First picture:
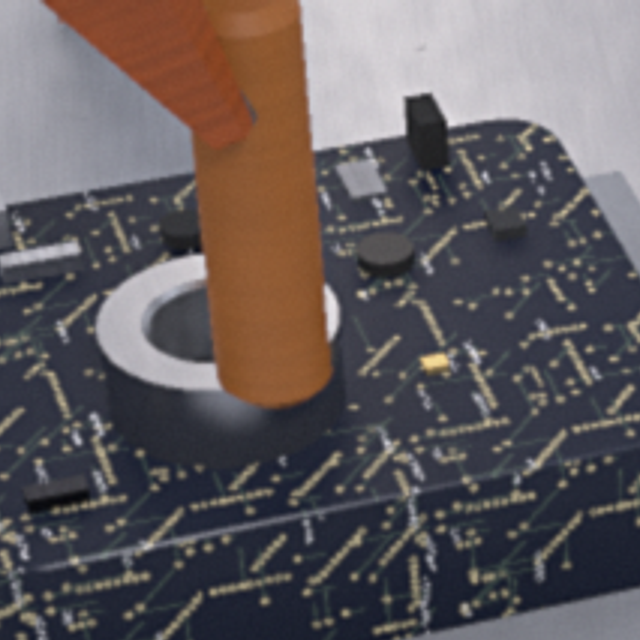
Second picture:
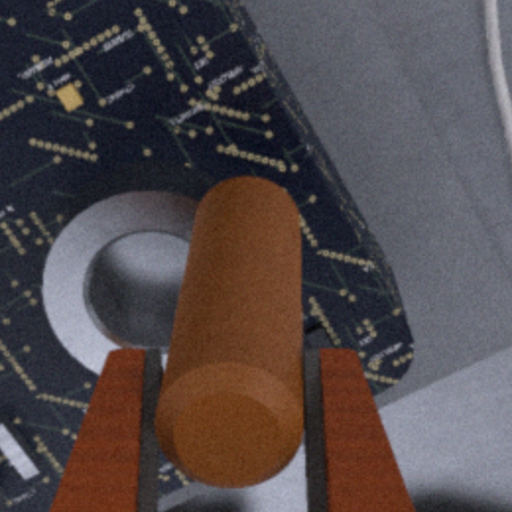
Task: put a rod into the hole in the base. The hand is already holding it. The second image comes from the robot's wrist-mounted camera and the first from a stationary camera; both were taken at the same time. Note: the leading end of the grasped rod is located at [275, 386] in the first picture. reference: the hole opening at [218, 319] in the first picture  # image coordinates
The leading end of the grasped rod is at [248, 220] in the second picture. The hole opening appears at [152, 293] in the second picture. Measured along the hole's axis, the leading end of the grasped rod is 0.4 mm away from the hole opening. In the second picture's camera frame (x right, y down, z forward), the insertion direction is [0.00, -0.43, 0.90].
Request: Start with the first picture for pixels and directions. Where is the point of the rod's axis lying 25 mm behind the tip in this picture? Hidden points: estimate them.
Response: [258, 212]
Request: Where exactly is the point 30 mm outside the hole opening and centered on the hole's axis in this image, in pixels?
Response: [193, 117]
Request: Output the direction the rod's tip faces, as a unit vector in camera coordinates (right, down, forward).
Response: [-0.04, 0.76, 0.65]
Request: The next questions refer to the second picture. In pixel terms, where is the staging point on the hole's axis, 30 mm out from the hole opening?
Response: [136, 405]
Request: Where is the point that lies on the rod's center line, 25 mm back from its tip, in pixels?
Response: [240, 301]
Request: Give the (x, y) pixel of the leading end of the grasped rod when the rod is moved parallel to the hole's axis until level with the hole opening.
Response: [248, 219]
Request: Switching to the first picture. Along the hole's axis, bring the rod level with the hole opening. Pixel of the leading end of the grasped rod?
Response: [275, 388]
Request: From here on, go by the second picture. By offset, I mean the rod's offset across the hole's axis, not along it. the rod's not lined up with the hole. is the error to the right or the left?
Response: to the right
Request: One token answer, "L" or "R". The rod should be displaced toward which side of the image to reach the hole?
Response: L
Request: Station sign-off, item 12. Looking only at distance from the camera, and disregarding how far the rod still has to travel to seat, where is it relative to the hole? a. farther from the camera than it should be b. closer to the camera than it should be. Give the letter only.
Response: b
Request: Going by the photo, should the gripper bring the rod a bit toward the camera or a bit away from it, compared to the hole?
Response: A bit away from the camera, 12.2 mm.
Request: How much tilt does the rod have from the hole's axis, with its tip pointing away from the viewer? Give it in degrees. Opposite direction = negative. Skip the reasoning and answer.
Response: 0
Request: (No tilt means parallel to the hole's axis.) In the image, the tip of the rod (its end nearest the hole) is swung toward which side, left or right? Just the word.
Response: right
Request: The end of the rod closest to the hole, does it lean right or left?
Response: It leans right.
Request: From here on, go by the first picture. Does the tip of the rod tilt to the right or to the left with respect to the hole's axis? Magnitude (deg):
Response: 1° left
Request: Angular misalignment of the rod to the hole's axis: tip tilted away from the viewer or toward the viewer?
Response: toward
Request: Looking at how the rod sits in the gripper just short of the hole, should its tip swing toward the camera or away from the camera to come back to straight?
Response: Its tip should swing 3° away from the camera.
